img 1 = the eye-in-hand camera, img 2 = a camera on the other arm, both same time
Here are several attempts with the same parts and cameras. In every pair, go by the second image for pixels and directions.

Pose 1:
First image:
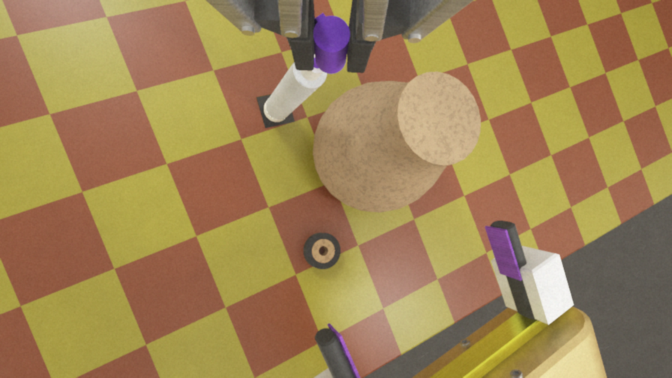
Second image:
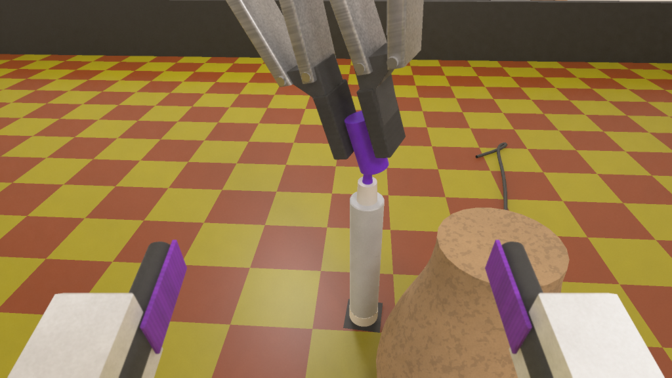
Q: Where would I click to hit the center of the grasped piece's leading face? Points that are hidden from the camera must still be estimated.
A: (374, 167)

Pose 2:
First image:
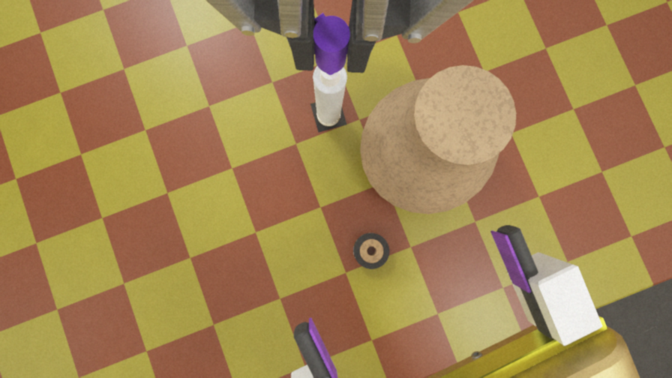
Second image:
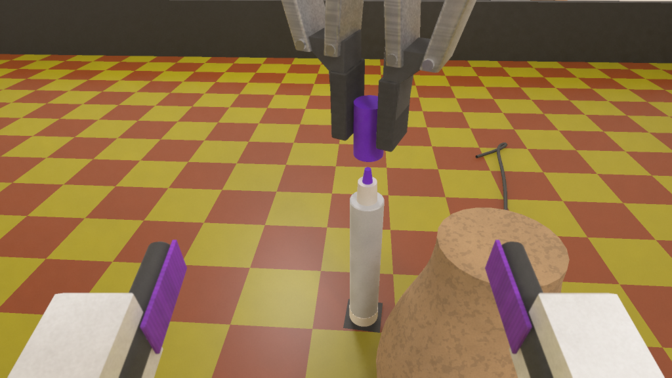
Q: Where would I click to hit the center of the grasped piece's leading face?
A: (368, 154)
